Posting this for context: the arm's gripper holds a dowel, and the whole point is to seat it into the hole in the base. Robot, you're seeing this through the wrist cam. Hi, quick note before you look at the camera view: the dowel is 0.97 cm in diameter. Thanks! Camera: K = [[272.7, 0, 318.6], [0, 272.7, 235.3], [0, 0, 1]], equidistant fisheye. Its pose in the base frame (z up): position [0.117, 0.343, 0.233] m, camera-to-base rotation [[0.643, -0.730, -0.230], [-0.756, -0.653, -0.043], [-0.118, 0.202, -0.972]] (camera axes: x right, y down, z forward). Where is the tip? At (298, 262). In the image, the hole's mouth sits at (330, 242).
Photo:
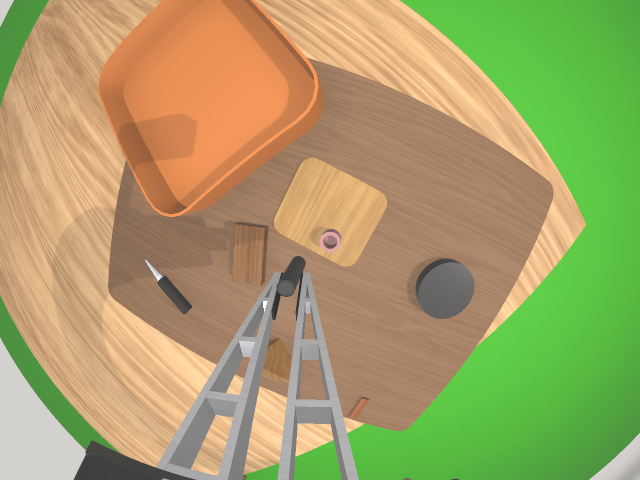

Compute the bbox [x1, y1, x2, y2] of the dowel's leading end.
[292, 256, 304, 268]
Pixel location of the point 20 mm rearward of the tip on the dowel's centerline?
(293, 273)
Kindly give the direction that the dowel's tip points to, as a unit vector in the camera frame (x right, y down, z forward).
[0.09, -0.22, 0.97]
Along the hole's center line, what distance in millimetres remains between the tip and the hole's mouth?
Unclear when looking along the axis: about 41 to 64 mm. A side view would help.
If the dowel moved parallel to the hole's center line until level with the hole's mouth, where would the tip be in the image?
(309, 245)
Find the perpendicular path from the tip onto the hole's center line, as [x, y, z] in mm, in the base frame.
[13.3, -10.8, 0.0]
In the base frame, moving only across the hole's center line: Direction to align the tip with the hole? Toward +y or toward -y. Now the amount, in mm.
-y, 10.8 mm
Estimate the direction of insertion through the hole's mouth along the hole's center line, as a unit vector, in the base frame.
[0.00, 0.00, -1.00]
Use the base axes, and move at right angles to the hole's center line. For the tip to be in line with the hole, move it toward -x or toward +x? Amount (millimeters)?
+x, 13.3 mm
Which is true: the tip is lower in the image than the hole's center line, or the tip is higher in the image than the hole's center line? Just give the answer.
Lower
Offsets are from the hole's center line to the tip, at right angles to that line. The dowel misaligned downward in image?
Yes
